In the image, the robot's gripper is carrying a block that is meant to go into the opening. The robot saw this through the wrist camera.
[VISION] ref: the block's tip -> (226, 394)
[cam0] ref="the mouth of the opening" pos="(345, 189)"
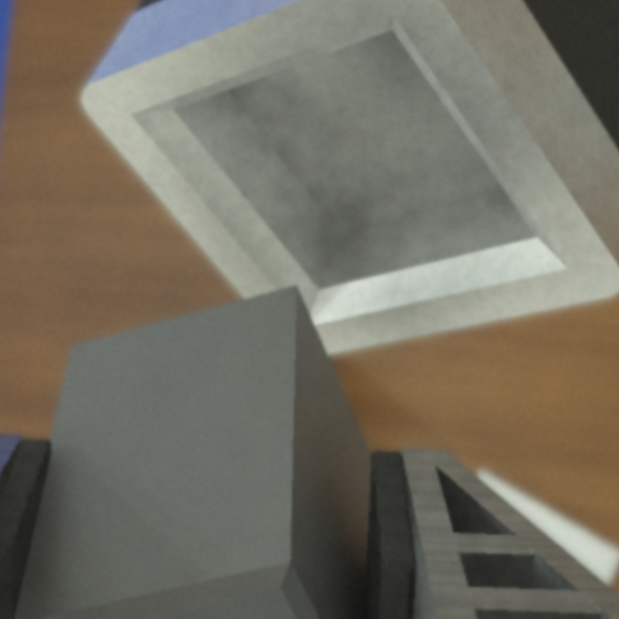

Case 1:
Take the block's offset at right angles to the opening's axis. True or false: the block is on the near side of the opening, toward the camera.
False
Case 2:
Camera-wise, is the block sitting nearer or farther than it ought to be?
farther
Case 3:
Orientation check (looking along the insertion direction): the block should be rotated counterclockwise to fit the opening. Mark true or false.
True
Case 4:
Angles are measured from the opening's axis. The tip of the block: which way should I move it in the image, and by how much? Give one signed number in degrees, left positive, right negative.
-13°
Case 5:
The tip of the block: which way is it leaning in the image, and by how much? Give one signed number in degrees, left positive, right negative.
13°
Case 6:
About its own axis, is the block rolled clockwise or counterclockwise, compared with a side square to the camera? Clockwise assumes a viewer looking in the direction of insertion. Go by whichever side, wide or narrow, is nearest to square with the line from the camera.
counterclockwise
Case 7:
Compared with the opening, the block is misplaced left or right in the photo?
Left
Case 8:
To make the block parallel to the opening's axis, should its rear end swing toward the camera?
no
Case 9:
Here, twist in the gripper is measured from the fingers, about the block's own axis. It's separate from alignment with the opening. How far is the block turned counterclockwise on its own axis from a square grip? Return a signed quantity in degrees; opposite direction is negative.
21
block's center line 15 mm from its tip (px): (214, 533)
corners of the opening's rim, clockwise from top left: (164, 126), (385, 46), (532, 255), (312, 306)
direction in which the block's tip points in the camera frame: [0.03, -0.54, 0.84]
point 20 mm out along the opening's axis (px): (261, 389)
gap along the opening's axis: 9.2 mm
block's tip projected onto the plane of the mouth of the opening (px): (262, 311)
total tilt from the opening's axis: 20 deg
